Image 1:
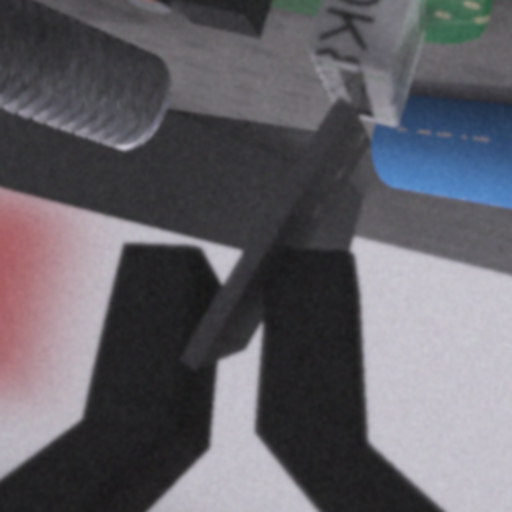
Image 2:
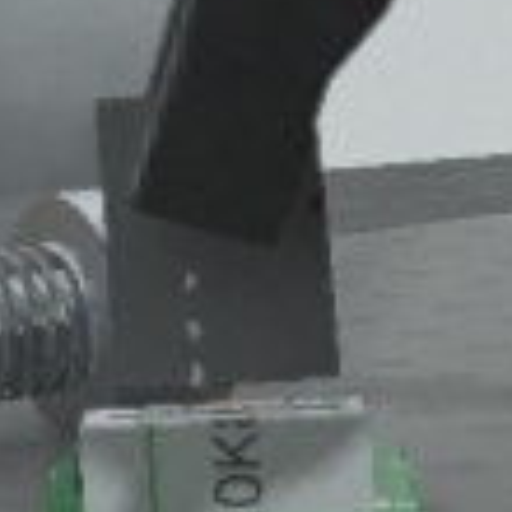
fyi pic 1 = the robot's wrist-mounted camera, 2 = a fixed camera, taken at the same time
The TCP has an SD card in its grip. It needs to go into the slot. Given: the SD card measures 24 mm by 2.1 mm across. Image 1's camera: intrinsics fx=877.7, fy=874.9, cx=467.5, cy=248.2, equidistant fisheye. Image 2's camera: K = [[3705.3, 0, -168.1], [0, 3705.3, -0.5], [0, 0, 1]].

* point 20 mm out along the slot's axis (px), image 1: (312, 260)
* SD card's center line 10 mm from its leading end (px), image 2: (220, 292)
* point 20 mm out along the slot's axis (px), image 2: (212, 226)
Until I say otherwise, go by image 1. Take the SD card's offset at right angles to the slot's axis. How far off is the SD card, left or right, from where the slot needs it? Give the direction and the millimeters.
0.7 mm right
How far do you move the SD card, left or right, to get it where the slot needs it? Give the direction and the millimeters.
0.7 mm left
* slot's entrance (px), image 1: (358, 95)
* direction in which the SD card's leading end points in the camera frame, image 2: [0.06, 0.97, -0.22]
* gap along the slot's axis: 3.0 mm
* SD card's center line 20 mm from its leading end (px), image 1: (267, 268)
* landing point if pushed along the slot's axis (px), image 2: (229, 412)
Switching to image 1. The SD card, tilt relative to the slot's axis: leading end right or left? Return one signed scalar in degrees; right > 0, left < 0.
16
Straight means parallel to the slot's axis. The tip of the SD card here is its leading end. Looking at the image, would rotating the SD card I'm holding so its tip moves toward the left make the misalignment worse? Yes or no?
No
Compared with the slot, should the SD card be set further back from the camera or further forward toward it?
Further back
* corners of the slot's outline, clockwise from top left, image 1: (337, 66), (362, 73), (374, 118), (355, 113)
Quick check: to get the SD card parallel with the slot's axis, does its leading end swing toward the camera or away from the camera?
away
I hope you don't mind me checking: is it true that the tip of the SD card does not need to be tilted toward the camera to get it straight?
Yes
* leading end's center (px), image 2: (228, 384)
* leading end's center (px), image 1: (357, 120)
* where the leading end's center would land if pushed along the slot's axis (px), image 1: (364, 96)
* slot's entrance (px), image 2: (223, 411)
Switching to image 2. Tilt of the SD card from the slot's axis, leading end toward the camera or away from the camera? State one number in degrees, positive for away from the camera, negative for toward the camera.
-17
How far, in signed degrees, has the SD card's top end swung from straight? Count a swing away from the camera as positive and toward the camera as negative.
+17°
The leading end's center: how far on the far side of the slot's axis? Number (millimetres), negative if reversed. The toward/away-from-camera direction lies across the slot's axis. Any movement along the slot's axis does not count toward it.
-0.8
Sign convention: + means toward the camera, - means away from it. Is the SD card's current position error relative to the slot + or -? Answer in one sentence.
The error is +.
